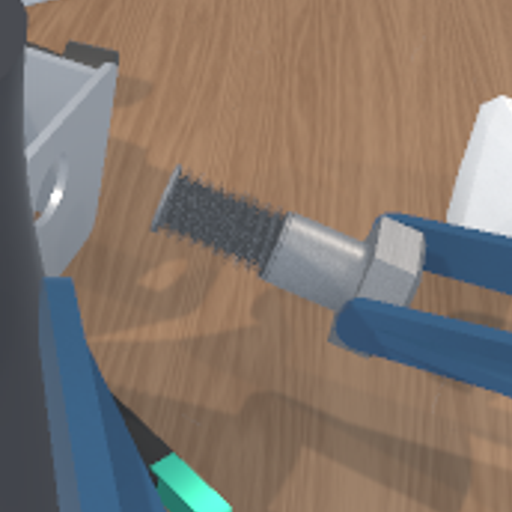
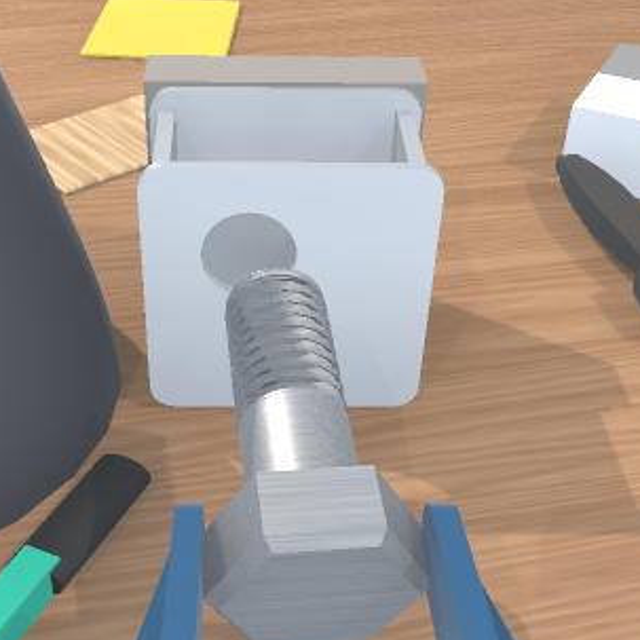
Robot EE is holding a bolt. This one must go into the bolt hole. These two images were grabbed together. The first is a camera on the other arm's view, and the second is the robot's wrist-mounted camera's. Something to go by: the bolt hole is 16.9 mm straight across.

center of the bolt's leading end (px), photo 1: (163, 197)
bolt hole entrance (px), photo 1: (51, 190)
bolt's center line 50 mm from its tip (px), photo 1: (381, 290)
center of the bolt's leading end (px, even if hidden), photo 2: (274, 304)
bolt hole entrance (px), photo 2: (248, 255)
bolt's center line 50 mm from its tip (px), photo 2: (315, 569)
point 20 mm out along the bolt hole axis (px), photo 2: (249, 320)
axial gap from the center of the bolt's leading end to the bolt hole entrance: 24 mm
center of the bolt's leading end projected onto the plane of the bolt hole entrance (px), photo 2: (271, 228)
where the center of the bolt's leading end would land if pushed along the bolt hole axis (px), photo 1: (61, 160)

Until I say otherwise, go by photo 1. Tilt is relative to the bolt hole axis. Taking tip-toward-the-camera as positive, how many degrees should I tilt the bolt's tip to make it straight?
-9 degrees

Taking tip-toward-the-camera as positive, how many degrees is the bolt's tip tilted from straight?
9 degrees

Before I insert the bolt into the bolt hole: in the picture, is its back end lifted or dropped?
Dropped

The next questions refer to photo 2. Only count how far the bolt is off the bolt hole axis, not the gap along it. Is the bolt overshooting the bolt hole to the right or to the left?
right

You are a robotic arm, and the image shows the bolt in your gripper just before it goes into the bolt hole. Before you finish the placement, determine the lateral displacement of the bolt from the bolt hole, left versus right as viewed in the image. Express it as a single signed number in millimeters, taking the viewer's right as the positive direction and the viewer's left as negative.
+4 mm
